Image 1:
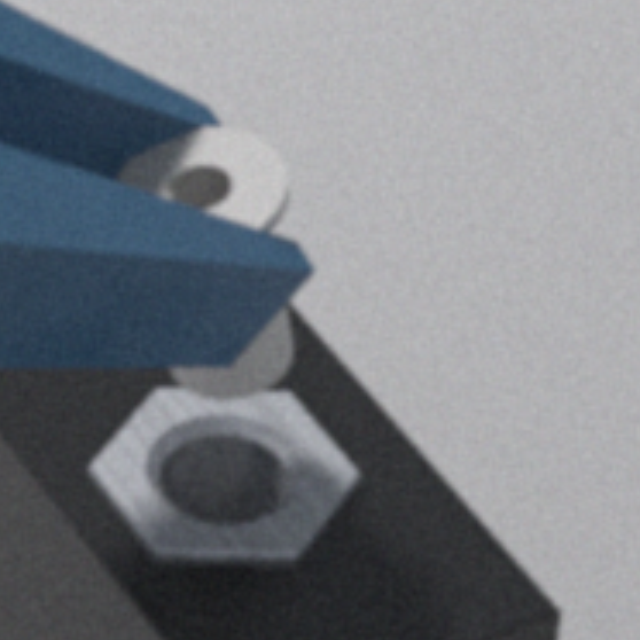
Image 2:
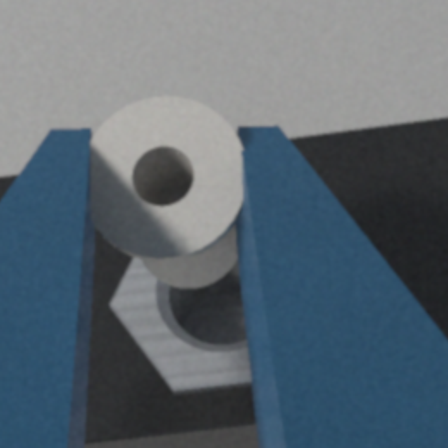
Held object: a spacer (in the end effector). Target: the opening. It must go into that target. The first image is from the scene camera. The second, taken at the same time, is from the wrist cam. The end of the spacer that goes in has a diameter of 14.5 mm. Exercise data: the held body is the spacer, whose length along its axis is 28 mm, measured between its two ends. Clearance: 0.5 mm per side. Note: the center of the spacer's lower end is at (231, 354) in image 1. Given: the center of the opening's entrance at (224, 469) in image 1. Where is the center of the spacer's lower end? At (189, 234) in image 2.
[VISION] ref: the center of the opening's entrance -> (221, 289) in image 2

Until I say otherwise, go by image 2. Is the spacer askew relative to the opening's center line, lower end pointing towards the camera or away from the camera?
away

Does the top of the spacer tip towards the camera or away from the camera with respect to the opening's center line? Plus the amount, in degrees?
10° towards

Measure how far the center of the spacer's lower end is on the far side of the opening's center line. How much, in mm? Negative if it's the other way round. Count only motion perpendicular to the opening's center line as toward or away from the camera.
2.1

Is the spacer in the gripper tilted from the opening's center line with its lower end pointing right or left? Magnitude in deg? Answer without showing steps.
3° right

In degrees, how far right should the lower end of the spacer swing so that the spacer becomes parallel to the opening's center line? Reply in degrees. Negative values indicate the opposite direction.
-3

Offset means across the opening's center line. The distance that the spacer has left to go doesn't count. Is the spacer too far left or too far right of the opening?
left

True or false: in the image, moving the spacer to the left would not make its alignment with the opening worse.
False
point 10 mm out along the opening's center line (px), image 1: (228, 408)
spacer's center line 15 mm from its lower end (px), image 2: (176, 205)
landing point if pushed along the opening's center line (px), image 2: (200, 280)
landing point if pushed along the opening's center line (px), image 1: (224, 449)

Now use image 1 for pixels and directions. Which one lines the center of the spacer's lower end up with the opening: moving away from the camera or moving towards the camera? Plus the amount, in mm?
3.4 mm towards

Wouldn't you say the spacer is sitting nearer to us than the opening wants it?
No
